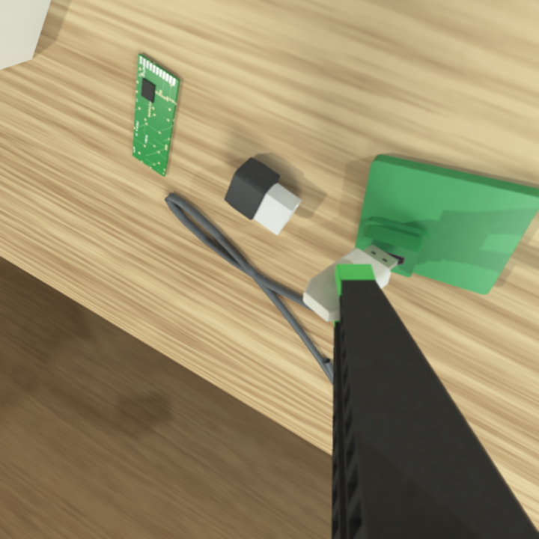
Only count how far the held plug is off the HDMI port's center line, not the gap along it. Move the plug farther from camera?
Yes
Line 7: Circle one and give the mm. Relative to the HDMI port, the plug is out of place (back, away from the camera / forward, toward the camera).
Forward, toward the camera, 3 mm
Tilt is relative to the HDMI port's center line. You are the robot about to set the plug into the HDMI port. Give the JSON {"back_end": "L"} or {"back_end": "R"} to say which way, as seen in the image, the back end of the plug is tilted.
{"back_end": "L"}
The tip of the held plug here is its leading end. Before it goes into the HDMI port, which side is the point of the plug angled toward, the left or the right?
It's angled toward the right.
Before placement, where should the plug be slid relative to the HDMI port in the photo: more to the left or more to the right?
It should be slid more to the right.
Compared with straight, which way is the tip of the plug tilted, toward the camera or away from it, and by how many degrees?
Toward the camera, 5°
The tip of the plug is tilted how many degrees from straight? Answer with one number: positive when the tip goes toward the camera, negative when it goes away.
+5°
